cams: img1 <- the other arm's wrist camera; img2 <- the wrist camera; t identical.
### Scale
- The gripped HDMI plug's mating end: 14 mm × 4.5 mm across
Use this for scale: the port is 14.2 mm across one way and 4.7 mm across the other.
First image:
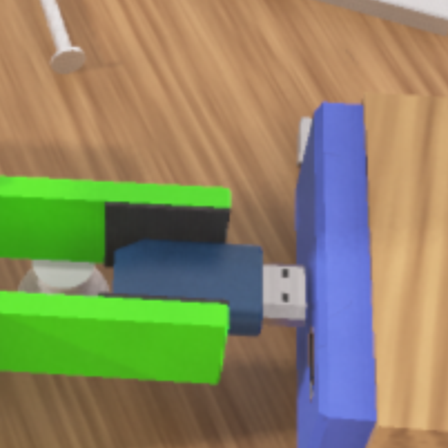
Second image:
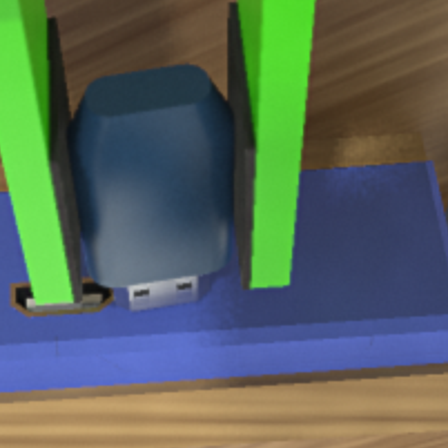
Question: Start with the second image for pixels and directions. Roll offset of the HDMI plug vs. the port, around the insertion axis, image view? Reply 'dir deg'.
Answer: ccw 6
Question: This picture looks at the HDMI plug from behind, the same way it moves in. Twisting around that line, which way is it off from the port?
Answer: Counterclockwise.
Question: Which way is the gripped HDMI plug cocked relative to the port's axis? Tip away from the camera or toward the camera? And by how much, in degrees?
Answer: Toward, 1°
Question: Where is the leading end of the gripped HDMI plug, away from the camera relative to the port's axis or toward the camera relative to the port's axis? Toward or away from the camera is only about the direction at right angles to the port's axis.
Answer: Toward
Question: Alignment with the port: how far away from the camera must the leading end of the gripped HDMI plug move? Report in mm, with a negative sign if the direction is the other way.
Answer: 2.9
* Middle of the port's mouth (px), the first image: (311, 361)
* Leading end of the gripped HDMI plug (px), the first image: (305, 293)
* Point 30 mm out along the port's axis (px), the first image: (161, 350)
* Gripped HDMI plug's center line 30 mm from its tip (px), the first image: (158, 284)
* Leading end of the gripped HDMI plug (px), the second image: (161, 295)
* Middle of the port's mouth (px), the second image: (63, 297)
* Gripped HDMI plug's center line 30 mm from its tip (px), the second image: (151, 147)
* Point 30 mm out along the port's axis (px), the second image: (37, 156)
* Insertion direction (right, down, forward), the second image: [0.06, 0.47, 0.88]
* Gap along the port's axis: 1.5 mm
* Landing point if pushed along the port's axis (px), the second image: (162, 301)
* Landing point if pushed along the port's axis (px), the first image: (312, 293)
